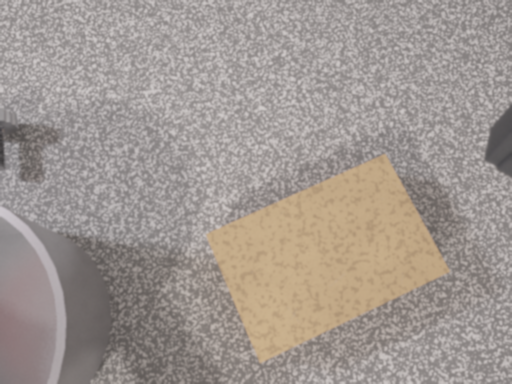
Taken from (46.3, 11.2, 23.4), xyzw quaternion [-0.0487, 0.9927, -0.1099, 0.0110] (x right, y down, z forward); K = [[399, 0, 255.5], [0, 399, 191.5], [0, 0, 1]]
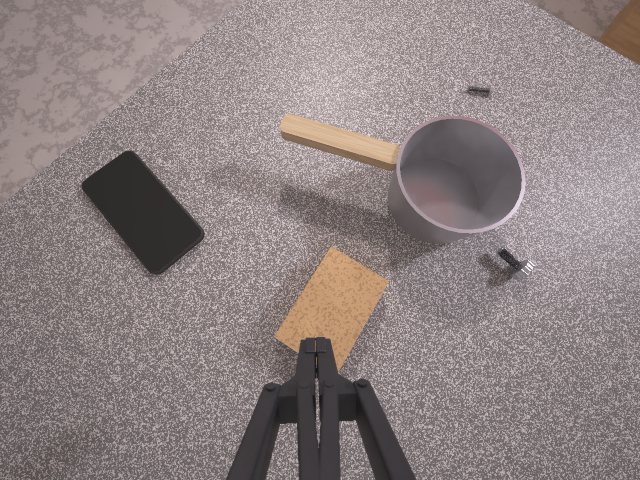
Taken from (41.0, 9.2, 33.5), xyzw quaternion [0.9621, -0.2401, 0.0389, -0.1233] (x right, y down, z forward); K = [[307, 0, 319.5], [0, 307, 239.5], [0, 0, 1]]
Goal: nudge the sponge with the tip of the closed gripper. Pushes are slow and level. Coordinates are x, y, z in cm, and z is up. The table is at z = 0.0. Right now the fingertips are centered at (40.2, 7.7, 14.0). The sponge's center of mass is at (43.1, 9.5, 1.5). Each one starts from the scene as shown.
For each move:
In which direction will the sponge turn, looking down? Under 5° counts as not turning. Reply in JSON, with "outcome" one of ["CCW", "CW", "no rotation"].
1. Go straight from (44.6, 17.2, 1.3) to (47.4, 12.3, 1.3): {"outcome": "CW"}
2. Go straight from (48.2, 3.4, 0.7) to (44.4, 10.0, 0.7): {"outcome": "CCW"}
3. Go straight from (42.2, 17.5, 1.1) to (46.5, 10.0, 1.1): {"outcome": "CW"}
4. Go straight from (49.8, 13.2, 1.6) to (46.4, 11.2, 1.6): {"outcome": "no rotation"}
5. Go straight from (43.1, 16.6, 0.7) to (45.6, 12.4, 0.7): {"outcome": "CW"}
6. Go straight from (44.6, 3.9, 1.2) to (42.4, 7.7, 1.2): {"outcome": "CW"}
